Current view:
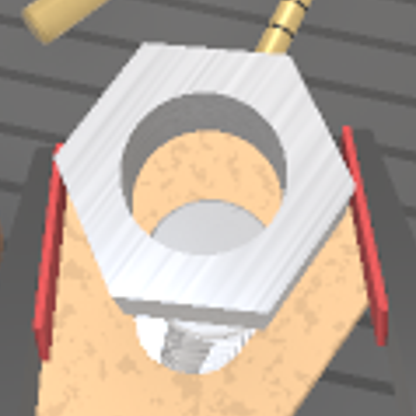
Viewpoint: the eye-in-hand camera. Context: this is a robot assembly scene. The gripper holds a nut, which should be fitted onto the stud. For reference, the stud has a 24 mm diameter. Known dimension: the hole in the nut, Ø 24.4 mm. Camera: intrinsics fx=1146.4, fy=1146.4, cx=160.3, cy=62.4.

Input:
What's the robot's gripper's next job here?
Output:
Swing the nut's rear end 6° right, pivoting on its bottom. Move the nut 1.0 mm right and 9.5 mm down in the image. Then slide it straight on.
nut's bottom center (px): [207, 202]
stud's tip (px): [211, 266]
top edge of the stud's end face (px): [210, 202]
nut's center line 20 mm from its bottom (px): [203, 172]
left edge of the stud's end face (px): [145, 266]
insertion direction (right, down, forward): [-0.03, 0.36, 0.93]
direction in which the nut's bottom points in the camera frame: [0.07, 0.34, 0.94]
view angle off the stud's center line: 12°
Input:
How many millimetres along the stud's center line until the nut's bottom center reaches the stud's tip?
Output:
Can't tell exactly from nearly end-on: about 1 to 21 mm. A look from the side would settle it.
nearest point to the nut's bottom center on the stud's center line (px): [214, 261]
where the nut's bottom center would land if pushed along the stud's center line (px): [205, 209]
